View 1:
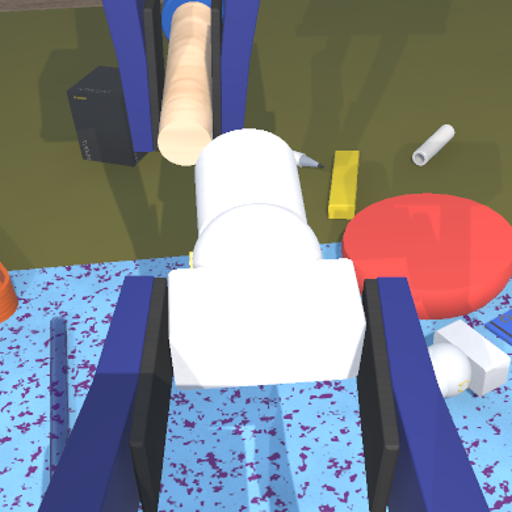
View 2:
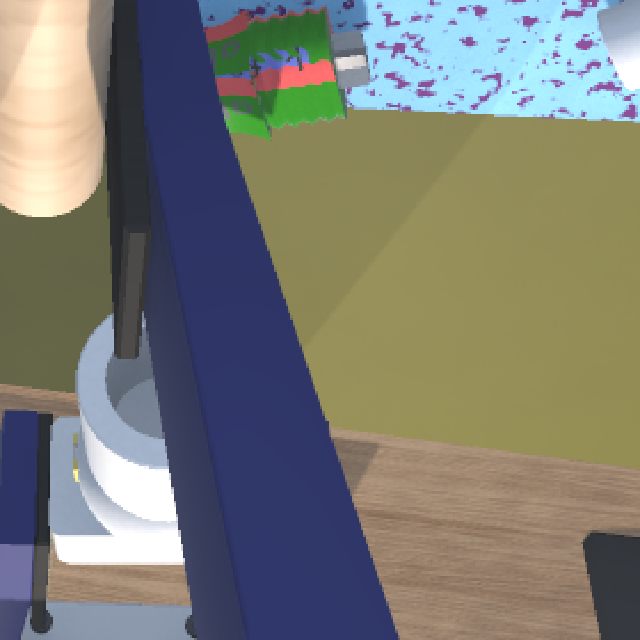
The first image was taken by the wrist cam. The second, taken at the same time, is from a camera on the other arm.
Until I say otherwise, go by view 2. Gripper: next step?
Tilt the grasped part's rear end 4° left, pivoting on its leading end. Shift the grasped part 17 mm left and 12 mm to the far side. Then slide it straight on.

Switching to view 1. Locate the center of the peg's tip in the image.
(184, 143)

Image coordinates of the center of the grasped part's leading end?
(245, 170)

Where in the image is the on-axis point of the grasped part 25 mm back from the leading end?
(255, 250)

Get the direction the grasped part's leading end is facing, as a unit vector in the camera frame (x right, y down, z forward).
[-0.07, -0.79, 0.61]

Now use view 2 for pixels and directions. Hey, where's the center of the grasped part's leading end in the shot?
(165, 379)

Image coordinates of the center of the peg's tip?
(41, 163)

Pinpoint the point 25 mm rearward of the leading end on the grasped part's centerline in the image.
(166, 446)

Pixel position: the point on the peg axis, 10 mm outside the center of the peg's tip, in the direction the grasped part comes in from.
(41, 206)

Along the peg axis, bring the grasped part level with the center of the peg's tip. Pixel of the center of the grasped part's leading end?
(184, 275)

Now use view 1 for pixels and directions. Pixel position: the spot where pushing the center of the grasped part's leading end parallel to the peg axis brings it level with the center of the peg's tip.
(245, 95)

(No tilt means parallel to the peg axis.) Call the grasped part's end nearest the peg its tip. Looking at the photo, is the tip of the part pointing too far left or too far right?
It's pointing too far left.

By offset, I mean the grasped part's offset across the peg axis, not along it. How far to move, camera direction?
15 mm away from the camera.

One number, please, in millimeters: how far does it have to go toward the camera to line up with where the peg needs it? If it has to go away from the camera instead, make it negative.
-15 mm
